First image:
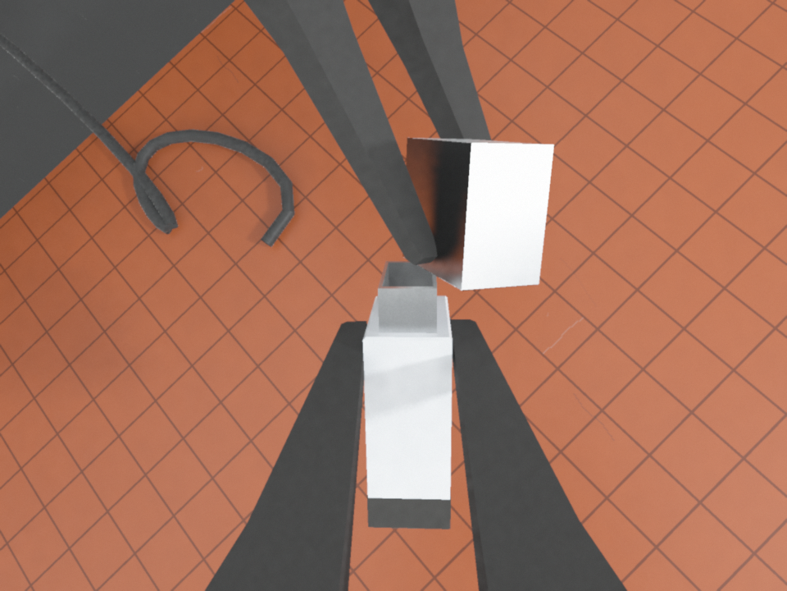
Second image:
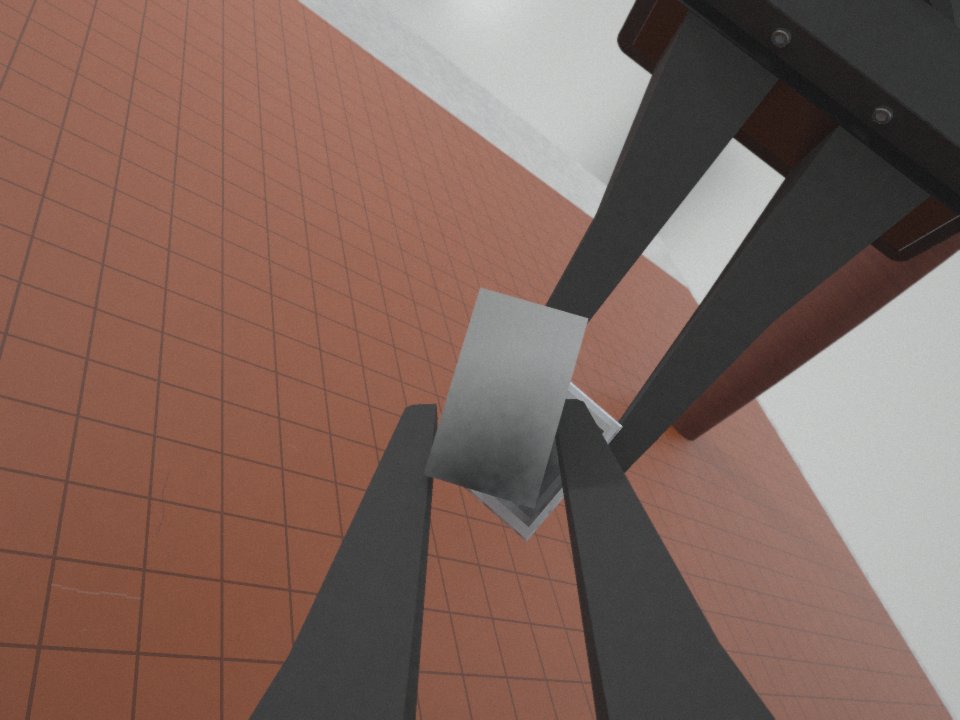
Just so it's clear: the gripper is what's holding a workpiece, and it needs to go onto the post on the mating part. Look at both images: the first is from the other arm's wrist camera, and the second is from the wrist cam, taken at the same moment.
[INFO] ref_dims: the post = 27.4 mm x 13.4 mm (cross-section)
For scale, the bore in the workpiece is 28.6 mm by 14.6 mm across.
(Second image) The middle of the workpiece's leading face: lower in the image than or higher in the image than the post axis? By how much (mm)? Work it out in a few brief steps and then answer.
Leading end at (504, 406), post at (546, 456)
Gap along the axis ≈ 1.3 mm
Pushed straight on, it lands at (504, 406)
Its miss has a component of 49.6 px up in the image
Scale that way ≈ 4.73 px/mm
Offset = 49.6 / 4.73 = 10.5 mm
Answer: higher, 10.5 mm

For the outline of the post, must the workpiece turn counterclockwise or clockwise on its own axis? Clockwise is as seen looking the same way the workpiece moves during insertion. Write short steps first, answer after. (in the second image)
Across its leading end, its midline runs from (460, 393) to (548, 419)
Matched to the post, that would run from (470, 376) to (539, 436)
So it's rolled about 24° counterclockwise
Answer: clockwise

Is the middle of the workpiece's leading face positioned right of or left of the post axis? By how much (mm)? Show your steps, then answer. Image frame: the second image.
Leading end at (504, 406), post at (546, 456)
Gap along the axis ≈ 1.3 mm
Pushed straight on, it lands at (504, 406)
Its miss has a component of 42.0 px left
Scale that way ≈ 4.7 px/mm
Offset = 42.0 / 4.7 = 8.9 mm
Answer: left, 8.9 mm

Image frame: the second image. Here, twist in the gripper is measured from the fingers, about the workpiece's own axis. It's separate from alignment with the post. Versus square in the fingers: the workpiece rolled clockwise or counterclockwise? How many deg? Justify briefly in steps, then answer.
Across its leading end, its midline runs from (460, 393) to (548, 419)
Square in the fingers, that would run from (459, 408) to (550, 405)
So it's rolled about 18° clockwise
Answer: clockwise, 18 degrees

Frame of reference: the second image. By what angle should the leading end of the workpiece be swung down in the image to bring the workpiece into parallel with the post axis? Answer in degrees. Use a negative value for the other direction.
-2

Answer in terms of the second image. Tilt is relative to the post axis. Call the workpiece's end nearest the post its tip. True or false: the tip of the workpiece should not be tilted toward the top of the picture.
False

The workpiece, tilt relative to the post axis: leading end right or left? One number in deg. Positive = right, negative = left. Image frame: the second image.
2

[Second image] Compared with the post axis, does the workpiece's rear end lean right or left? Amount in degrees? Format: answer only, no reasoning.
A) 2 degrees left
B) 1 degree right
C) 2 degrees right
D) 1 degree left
A
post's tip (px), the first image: (409, 273)
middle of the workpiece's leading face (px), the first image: (465, 270)
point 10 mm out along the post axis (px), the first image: (408, 233)
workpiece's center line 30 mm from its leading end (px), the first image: (473, 142)
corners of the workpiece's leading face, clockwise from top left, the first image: (402, 257), (467, 254), (538, 285), (461, 291)
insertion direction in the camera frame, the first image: [0.02, 0.96, 0.28]
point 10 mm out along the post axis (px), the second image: (552, 458)
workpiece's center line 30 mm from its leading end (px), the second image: (506, 395)
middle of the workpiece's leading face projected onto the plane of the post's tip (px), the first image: (464, 275)
